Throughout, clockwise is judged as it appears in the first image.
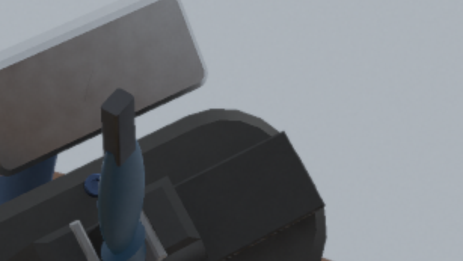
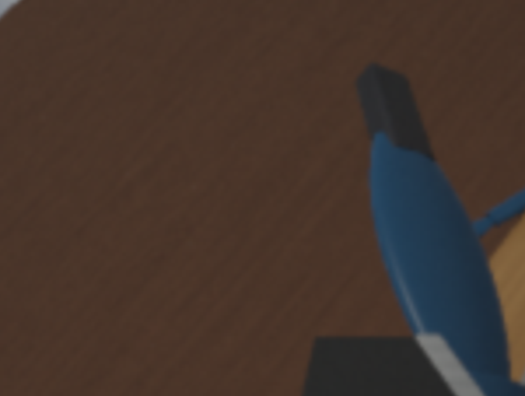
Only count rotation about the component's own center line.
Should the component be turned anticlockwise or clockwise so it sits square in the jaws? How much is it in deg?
clockwise, 22°
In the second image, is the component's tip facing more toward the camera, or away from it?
away
